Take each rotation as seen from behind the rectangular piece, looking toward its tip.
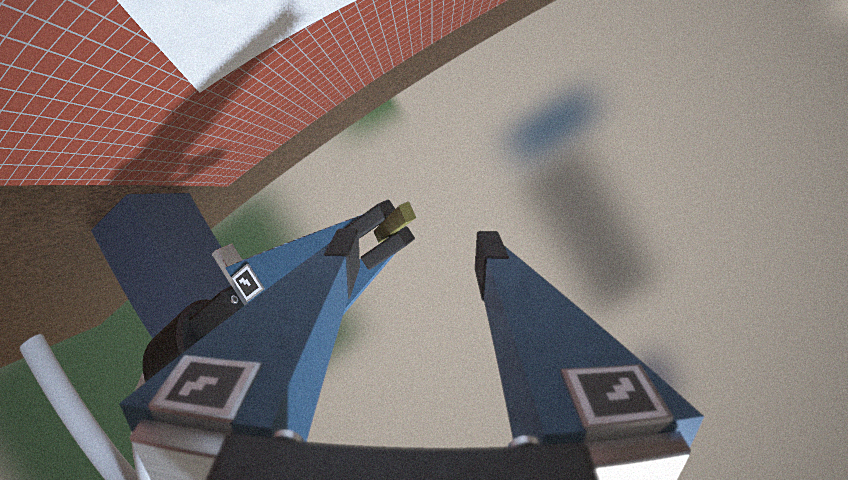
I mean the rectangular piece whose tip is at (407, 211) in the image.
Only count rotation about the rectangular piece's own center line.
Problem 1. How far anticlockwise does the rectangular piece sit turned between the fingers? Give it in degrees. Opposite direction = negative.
10
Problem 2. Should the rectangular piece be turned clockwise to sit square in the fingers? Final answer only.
yes
